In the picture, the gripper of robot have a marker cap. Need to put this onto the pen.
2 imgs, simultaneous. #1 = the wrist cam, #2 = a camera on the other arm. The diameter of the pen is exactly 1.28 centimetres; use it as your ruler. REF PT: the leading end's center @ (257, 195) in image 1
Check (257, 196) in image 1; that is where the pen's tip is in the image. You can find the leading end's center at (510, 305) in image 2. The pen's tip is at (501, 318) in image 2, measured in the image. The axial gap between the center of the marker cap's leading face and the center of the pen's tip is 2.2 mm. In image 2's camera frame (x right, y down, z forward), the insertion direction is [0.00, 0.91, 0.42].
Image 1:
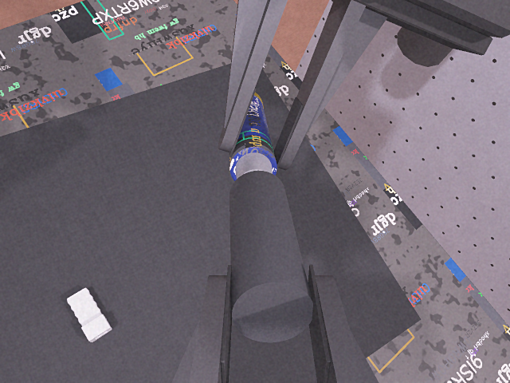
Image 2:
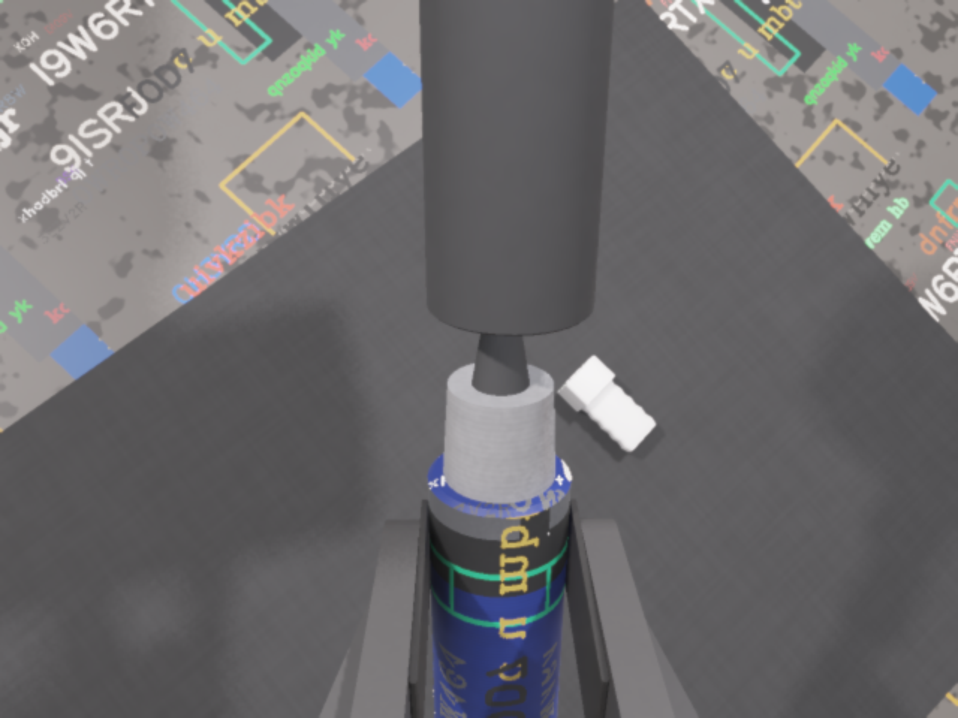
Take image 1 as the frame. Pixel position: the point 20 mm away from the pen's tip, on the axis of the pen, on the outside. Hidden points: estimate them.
(262, 234)
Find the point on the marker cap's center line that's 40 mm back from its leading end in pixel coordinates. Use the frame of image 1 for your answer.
(269, 286)
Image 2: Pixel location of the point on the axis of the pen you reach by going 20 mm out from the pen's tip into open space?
(504, 120)
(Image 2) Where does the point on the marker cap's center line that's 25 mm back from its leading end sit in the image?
(515, 40)
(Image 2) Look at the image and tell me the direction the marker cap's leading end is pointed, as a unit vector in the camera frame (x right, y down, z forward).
[0.00, 0.91, 0.42]
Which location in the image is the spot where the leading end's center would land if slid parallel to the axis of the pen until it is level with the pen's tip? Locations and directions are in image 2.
(509, 324)
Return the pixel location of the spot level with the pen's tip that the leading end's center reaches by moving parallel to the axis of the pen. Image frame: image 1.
(256, 191)
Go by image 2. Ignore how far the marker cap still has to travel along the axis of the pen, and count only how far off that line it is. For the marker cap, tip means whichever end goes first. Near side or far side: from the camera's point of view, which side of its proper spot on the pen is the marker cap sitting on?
Near side
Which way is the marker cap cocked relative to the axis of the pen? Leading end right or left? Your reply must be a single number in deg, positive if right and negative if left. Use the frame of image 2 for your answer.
0.0
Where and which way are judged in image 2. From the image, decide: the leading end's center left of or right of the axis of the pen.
right
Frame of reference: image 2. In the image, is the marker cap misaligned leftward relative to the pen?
No
